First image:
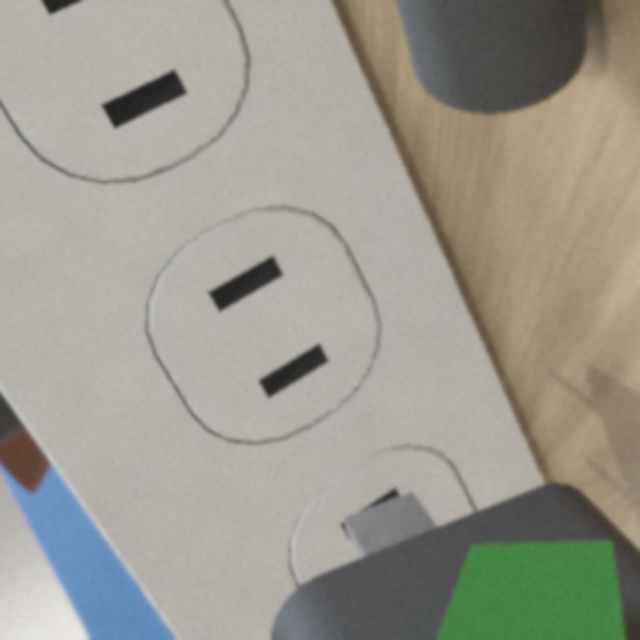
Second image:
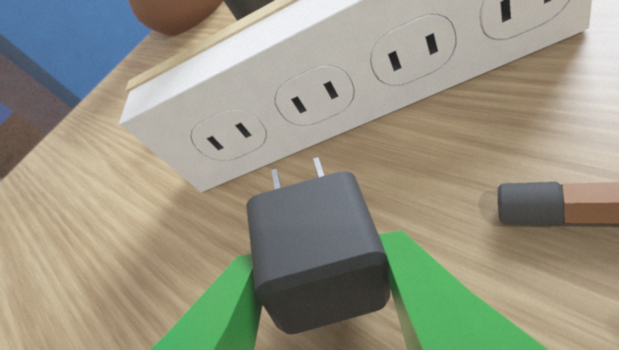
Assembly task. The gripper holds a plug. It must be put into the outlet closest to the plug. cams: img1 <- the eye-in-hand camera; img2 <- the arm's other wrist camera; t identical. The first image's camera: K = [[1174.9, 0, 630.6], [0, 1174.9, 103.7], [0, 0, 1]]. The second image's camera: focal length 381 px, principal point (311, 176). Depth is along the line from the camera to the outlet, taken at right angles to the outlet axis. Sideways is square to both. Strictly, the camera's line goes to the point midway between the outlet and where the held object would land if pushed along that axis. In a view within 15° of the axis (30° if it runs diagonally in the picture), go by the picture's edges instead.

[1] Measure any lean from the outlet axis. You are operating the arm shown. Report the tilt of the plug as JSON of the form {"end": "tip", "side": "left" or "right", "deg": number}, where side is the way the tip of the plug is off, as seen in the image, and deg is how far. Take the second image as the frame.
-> {"end": "tip", "side": "left", "deg": 5.6}

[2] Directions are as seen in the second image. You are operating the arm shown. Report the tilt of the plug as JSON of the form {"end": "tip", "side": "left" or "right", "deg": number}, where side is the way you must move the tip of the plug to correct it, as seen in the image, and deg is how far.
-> {"end": "tip", "side": "right", "deg": 5.6}

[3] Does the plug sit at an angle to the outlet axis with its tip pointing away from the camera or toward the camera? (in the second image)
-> Away

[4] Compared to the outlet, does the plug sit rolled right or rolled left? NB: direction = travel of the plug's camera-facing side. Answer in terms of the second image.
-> Right

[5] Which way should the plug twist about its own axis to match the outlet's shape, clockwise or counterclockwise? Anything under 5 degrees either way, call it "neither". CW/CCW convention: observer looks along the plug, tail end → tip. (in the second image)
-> Counterclockwise
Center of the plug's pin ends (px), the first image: (389, 571)
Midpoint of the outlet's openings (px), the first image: (270, 328)
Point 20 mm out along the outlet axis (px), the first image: (331, 413)
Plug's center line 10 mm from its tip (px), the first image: (427, 633)
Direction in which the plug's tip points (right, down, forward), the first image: [-0.49, -0.18, 0.85]
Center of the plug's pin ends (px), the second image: (296, 170)
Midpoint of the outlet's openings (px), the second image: (314, 97)
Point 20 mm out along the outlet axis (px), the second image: (321, 135)
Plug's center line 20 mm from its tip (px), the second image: (309, 221)
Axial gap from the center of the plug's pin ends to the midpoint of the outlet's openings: 33.1 mm
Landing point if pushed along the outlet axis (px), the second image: (289, 102)
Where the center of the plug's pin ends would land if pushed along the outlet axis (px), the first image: (279, 401)
